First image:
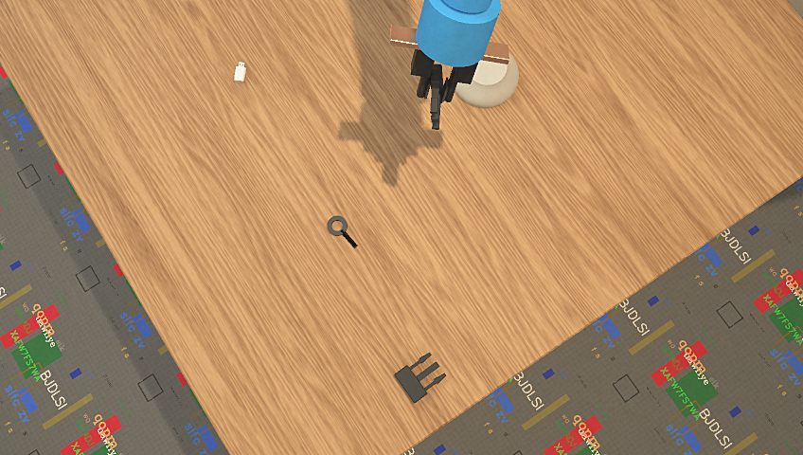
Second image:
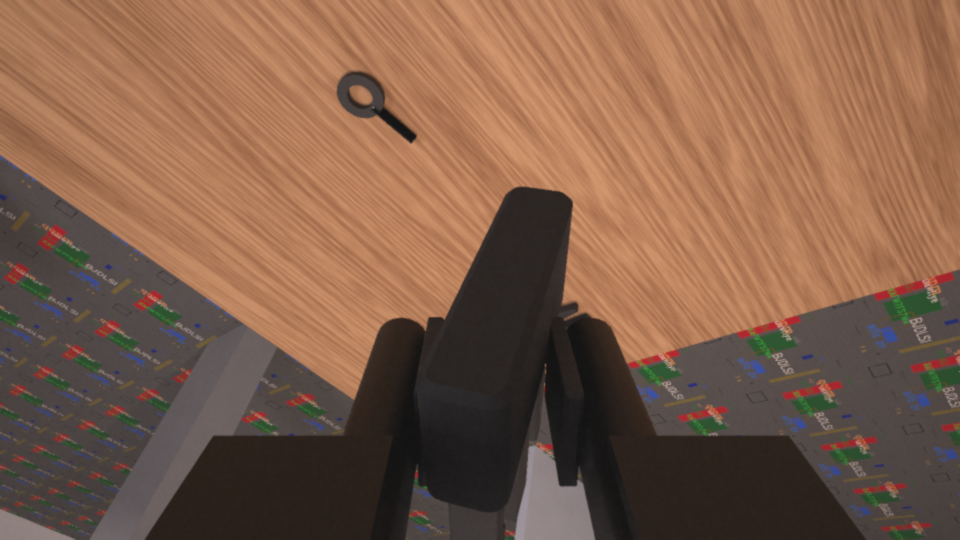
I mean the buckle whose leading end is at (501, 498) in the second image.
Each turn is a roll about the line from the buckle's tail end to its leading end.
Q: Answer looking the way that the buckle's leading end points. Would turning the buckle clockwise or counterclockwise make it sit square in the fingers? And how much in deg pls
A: counterclockwise, 15°
